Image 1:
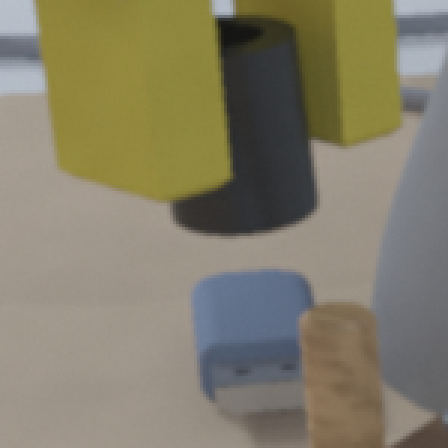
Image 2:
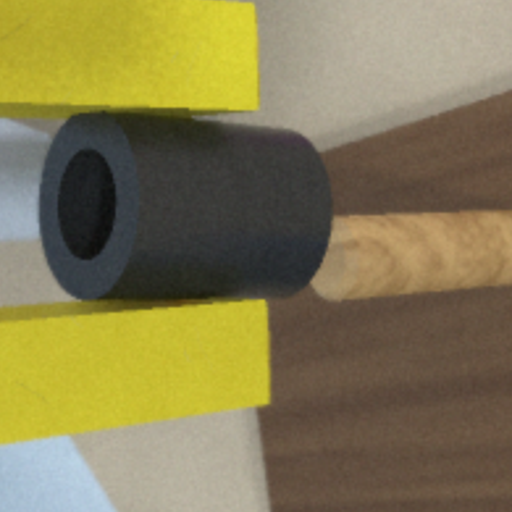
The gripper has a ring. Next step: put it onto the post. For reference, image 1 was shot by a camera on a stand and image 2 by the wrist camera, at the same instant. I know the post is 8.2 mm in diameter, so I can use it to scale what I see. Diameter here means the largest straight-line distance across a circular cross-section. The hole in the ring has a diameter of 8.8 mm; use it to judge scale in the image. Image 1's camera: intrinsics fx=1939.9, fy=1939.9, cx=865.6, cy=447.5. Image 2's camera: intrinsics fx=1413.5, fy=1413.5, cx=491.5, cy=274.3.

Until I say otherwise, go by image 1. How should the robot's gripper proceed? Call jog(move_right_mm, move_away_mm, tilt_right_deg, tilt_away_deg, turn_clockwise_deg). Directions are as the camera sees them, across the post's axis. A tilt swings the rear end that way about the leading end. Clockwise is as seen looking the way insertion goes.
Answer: jog(8.4, -2.6, 3, 3, 0)
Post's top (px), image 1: (337, 311)
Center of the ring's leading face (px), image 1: (246, 210)
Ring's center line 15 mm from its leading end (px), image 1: (225, 73)
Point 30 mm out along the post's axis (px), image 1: (315, 35)
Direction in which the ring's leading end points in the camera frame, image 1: [-0.01, 0.88, 0.48]
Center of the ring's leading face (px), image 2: (280, 213)
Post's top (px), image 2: (324, 259)
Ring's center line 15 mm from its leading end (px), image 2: (130, 206)
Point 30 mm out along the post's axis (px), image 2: (40, 277)
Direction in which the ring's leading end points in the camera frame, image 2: [0.69, 0.01, 0.72]
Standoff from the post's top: 11 mm
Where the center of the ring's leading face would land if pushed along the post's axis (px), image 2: (374, 210)
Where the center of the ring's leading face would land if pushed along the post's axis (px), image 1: (255, 308)
